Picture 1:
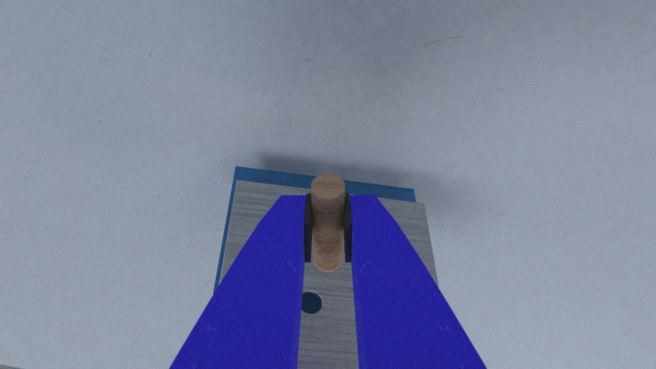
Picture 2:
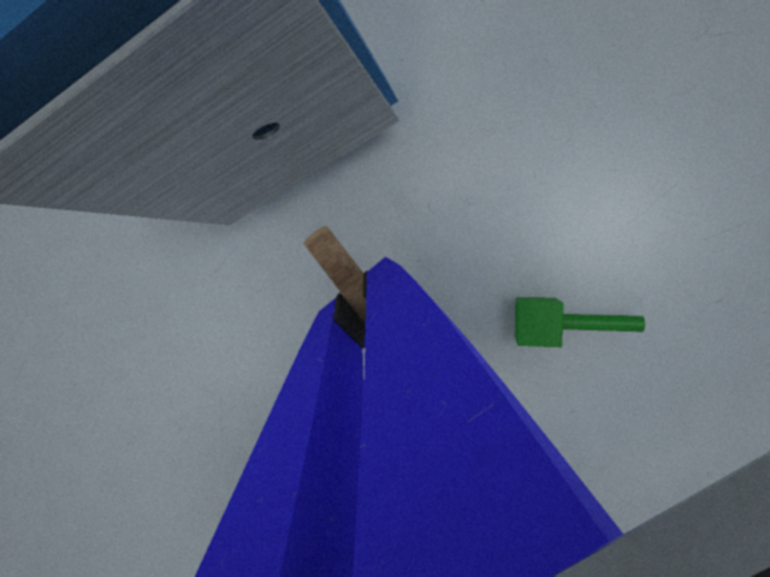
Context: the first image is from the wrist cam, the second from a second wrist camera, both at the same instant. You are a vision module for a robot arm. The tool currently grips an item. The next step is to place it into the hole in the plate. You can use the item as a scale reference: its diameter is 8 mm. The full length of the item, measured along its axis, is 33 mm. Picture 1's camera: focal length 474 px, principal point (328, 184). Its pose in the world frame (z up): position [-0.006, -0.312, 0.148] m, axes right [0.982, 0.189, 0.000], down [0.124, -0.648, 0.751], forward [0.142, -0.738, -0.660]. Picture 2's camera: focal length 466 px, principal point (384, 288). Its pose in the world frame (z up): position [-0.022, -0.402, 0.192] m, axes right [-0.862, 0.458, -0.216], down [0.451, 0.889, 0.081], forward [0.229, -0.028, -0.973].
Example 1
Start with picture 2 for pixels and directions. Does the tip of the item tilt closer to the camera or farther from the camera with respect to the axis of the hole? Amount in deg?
Farther, 3.6°
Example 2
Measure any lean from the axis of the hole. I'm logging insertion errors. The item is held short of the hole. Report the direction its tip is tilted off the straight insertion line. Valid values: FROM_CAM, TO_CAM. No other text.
FROM_CAM
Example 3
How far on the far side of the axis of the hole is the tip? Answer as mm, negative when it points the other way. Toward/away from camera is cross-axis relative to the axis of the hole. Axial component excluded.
-3.1
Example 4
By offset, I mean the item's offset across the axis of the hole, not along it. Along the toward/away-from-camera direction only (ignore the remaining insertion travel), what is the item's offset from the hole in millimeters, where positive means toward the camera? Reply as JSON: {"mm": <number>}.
{"mm": 3.1}
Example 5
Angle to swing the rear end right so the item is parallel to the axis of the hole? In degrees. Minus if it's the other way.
-10.3
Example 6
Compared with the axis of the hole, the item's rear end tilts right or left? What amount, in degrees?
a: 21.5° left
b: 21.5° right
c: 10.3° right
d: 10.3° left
c
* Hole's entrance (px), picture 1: (310, 302)
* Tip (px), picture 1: (328, 260)
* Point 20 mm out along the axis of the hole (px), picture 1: (320, 272)
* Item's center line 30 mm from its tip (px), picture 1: (328, 192)
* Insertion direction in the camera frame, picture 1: [-0.19, 0.65, 0.74]
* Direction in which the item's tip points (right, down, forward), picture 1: [0.00, 0.66, 0.75]
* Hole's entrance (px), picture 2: (266, 132)
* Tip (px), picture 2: (315, 235)
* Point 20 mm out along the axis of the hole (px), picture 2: (299, 196)
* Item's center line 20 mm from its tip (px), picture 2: (361, 294)
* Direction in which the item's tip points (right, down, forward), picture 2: [-0.61, -0.79, 0.07]
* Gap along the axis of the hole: 32.2 mm
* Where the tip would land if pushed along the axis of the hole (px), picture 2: (261, 129)
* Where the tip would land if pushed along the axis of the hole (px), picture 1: (309, 310)
